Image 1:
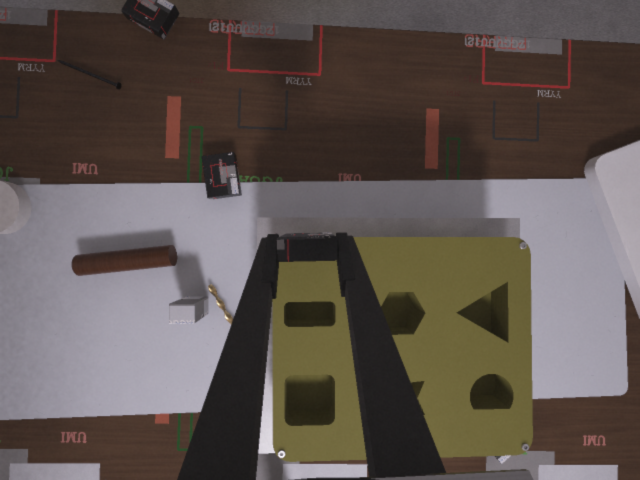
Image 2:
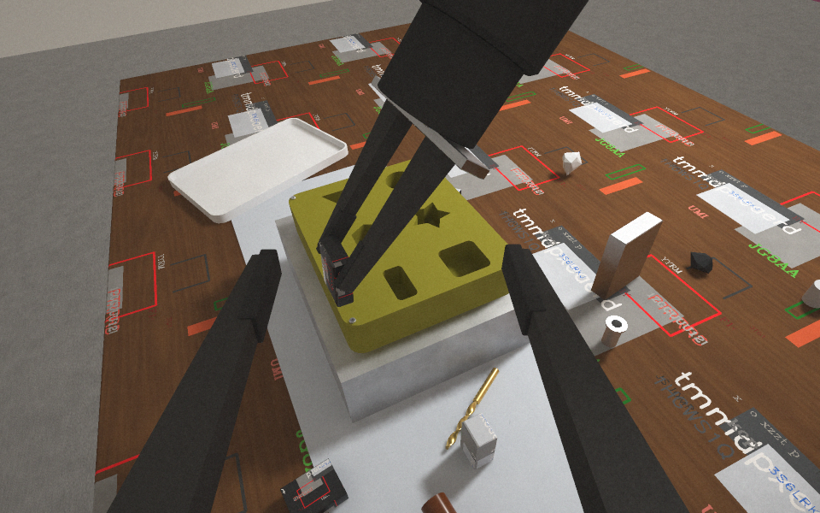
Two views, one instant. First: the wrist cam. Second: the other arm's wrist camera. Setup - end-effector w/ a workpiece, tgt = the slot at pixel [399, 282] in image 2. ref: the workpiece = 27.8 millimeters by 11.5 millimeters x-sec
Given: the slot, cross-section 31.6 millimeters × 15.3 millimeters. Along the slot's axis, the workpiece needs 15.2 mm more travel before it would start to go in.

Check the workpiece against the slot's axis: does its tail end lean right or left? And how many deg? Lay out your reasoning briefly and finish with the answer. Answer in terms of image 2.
Leading end at (338, 290)
30 mm back along its center line: (335, 257)
If it were straight, that would be at (331, 257)
The difference has a component of 4.1 px right
At about 1.65 px/mm, that's 4.1 / 1.65 = 2.5 mm
Its tail end leans asin(2.5 / 30) = 5° that way, so its leading end points left
So: 5 degrees right
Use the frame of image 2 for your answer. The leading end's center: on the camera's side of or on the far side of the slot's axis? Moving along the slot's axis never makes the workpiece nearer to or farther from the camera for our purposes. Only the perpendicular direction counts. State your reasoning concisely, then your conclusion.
Image 2: leading end at (338, 290), slot at (399, 282)
Image 1: leading end at (308, 243), slot at (309, 314)
Let g be the gap along the axis, d the offset away from image 2's camera, and s the offset to the right in image 2
s ≈ -41.8 mm
In image 2 it looks -1.4 mm out along the axis: 0.68 g + 0.73 d + 0.07 s = -1.4
In image 1 it looks 1.2 mm across the axis (right is positive): 0.95 d - 0.3 s = 1.2
Solving: g = 15.1 mm, d = -11.9 mm
So: camera's side
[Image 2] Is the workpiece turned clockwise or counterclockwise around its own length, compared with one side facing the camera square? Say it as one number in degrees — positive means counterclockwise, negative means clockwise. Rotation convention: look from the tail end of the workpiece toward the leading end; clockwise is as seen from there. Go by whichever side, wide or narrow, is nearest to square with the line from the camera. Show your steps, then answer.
Across its leading end, its midline runs from (330, 292) to (346, 287)
Square to the camera, that would run from (329, 291) to (347, 289)
So it's rolled about 16° counterclockwise
So: 16
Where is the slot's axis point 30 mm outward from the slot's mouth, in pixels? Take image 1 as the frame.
(310, 326)
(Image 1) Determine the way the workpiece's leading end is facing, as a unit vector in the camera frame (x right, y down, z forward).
[-0.02, -0.06, 1.00]
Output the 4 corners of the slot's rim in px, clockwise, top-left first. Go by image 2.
(381, 271), (400, 264), (419, 293), (399, 301)
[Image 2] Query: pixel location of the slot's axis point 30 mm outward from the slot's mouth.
(396, 251)
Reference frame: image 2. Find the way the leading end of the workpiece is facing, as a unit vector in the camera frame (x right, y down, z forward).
[-0.04, 0.72, 0.69]
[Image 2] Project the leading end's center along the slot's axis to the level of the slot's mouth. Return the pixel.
(342, 305)
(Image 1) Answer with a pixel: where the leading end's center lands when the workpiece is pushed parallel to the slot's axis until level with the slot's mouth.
(308, 243)
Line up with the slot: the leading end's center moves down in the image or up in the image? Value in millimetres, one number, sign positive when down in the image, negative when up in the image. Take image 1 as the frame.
43.5
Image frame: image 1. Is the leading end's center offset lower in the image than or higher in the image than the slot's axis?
higher
